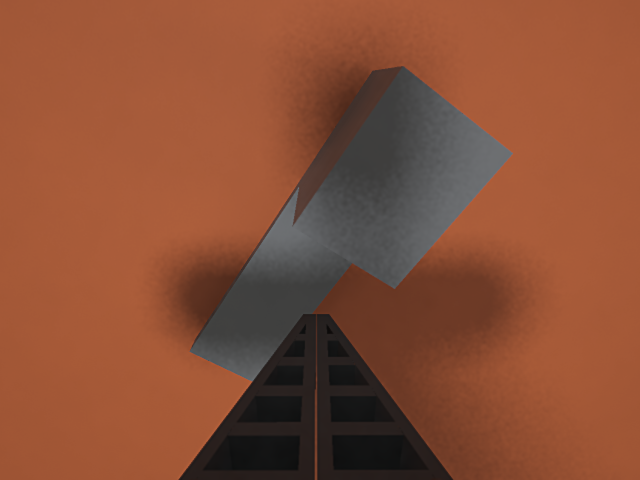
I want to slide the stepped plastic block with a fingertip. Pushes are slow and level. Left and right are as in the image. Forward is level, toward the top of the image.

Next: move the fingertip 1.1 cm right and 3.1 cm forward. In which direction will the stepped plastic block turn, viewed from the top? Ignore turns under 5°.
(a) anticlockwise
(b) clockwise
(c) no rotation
c
